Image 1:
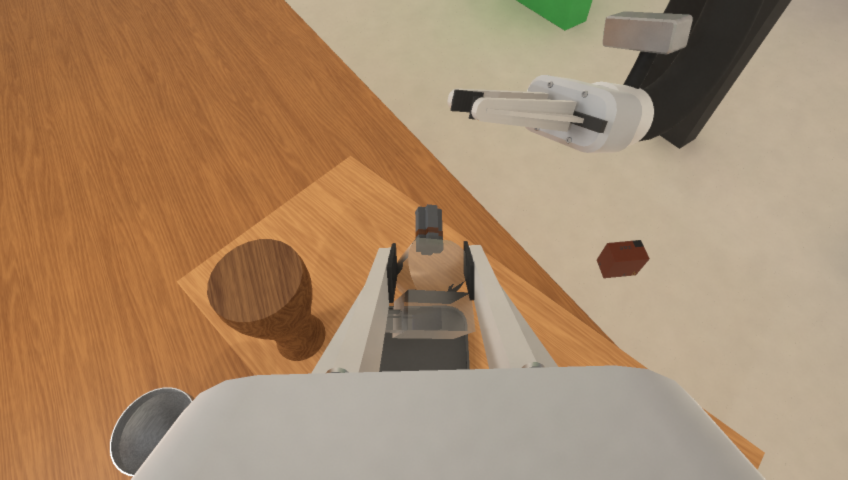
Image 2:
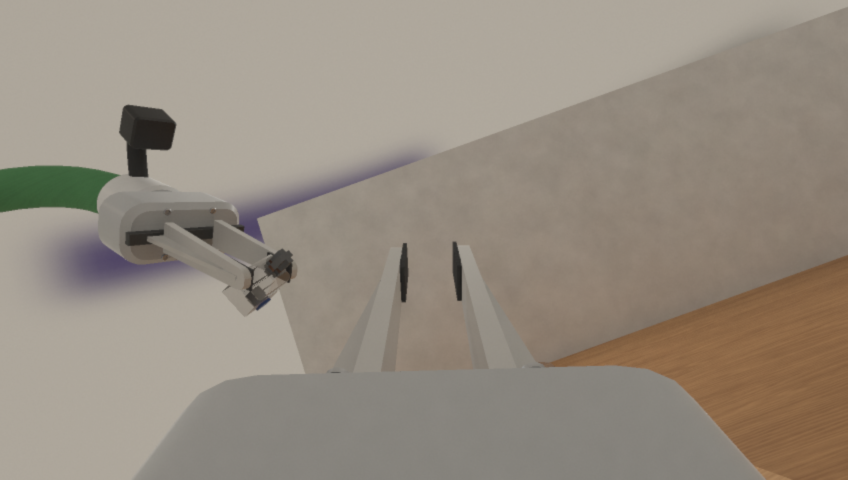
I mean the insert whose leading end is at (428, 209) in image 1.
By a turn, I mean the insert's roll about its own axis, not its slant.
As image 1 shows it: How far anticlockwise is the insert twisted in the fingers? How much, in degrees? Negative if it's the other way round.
-19
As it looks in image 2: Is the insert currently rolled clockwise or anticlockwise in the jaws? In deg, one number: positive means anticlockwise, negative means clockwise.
19
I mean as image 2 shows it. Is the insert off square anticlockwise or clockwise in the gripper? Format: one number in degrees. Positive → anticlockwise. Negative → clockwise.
19
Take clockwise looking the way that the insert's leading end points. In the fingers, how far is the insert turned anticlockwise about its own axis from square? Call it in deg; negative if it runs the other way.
-19
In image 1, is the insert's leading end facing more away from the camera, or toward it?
away
